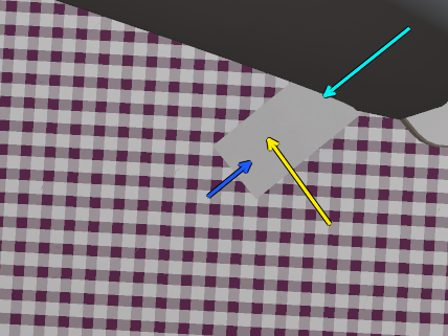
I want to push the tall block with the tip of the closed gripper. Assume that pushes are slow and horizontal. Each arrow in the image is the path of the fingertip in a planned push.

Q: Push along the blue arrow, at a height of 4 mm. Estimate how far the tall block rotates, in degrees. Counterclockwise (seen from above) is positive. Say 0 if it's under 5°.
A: 0
